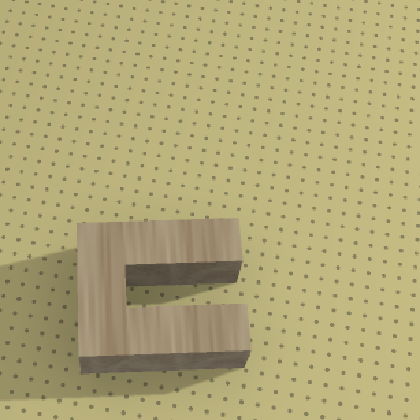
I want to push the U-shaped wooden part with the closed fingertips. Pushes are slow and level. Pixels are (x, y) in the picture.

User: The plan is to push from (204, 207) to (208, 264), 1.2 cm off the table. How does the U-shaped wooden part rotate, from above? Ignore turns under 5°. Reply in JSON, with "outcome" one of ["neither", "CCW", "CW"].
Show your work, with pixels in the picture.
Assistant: In the picture, it goes mostly down.
The center of mass is at (153, 295).
The push's line passes right of the center of mass.
Pushing down, right of the center of mass, turns it clockwise.
Answer: {"outcome": "CW"}
